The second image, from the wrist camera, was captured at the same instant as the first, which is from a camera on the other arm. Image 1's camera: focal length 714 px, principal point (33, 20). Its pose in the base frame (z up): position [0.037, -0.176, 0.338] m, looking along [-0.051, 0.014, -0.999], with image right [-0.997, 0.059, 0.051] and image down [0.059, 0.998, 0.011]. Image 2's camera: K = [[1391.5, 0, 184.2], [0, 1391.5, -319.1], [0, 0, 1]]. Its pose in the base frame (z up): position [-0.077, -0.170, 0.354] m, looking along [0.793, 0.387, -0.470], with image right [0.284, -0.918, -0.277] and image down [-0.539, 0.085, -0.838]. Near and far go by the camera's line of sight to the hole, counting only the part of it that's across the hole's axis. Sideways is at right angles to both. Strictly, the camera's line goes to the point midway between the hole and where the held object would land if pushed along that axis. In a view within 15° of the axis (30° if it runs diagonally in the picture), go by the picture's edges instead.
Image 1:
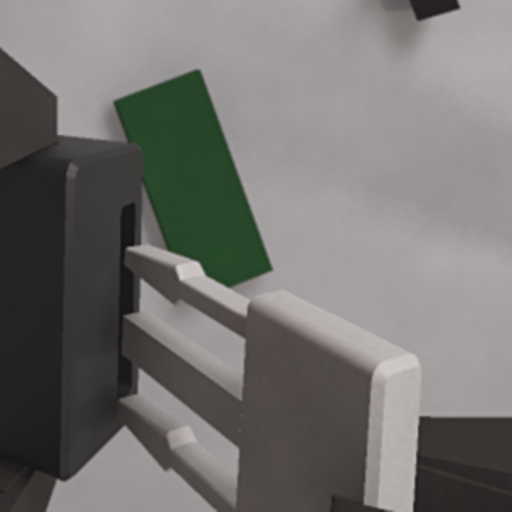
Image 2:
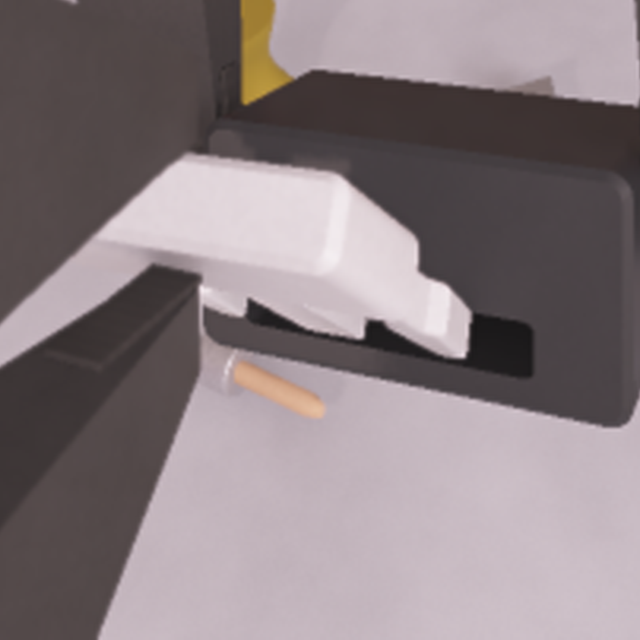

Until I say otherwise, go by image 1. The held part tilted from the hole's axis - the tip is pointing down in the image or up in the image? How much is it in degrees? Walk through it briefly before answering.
Tip at (133, 330)
30 mm back along its center line: (259, 424)
If it were straight, that would be at (311, 379)
The difference has a component of 53.8 px down in the image
At about 7.49 px/mm, that's 53.8 / 7.49 = 7.2 mm
Its tail end leans asin(7.2 / 30) = 14° that way, so its tip points up in the image
Final answer: up, 14°
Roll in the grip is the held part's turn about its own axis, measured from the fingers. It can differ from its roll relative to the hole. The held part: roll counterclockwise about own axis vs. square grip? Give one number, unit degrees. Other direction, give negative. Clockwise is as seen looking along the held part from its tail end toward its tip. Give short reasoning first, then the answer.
Across its tip, its midline runs from (129, 414) to (137, 246)
Square in the fingers, that would run from (125, 415) to (141, 245)
So it's rolled about 3° counterclockwise
Final answer: 3
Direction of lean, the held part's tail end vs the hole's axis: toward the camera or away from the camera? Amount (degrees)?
toward, 26°
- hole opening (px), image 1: (126, 300)
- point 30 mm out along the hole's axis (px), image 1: (299, 343)
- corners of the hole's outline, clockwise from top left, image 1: (120, 207), (135, 201), (132, 390), (116, 404)
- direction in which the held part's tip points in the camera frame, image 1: [-0.46, -0.05, 0.89]
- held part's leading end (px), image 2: (340, 310)
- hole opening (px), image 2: (383, 323)
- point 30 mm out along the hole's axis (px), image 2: (286, 433)
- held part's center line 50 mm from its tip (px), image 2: (147, 195)
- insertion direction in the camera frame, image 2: [0.44, 0.06, 0.90]
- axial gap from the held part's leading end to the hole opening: 2.1 mm
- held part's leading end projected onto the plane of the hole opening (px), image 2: (346, 304)
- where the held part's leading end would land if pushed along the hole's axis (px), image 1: (122, 327)
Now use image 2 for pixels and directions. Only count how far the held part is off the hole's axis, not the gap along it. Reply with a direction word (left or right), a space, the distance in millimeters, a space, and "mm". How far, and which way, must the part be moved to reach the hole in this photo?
right 4.5 mm
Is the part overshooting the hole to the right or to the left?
left
